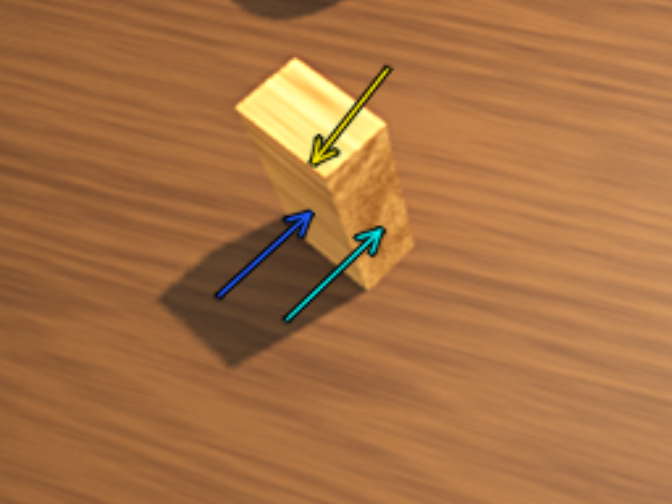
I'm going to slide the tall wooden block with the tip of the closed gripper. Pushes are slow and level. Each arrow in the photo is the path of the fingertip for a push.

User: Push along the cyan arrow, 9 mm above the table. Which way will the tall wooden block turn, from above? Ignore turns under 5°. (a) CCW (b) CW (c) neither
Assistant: a
